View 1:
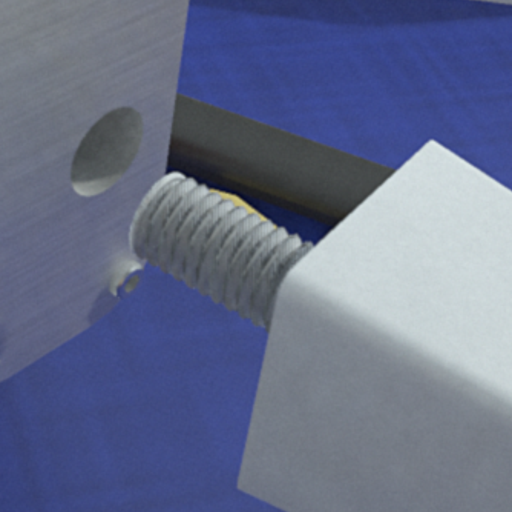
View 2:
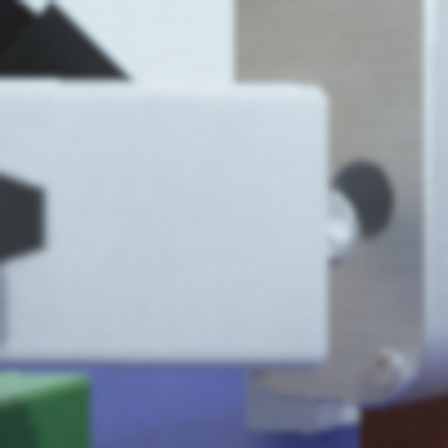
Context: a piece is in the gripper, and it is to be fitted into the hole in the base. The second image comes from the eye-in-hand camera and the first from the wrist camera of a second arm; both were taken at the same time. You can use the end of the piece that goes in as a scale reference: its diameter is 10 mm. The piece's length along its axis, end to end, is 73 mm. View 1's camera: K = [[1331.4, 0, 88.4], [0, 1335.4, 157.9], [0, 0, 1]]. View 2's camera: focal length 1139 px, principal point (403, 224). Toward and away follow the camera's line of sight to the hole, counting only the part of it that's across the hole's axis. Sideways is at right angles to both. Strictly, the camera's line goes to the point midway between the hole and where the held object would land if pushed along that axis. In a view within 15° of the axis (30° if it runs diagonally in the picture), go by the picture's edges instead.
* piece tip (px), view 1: (156, 213)
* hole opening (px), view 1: (107, 151)
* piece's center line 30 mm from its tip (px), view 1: (411, 356)
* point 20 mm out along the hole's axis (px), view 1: (250, 250)
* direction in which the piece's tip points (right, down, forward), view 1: [-0.77, -0.43, 0.47]
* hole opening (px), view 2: (360, 201)
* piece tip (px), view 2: (322, 228)
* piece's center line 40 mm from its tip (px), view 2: (89, 226)
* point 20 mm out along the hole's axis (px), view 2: (252, 197)
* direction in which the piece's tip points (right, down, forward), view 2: [0.47, 0.01, 0.88]
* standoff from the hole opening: 7.6 mm
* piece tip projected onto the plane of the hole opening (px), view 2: (360, 228)
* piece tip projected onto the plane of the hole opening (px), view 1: (105, 177)
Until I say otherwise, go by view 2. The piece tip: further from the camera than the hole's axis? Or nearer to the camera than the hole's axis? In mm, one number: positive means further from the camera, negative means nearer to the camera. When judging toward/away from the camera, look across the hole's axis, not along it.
-0.2
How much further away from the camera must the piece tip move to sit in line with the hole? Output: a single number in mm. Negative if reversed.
+0.2
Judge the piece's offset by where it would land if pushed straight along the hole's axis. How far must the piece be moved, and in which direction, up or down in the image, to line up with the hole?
3.5 mm up
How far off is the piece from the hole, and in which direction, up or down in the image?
3.5 mm down
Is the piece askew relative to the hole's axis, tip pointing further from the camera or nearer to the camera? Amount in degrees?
further, 7°
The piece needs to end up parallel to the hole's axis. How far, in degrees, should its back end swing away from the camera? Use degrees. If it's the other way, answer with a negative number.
+7
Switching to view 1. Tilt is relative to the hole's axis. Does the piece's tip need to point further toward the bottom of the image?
No
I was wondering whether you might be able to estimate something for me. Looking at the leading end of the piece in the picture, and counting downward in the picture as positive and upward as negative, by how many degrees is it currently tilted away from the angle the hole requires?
+5°
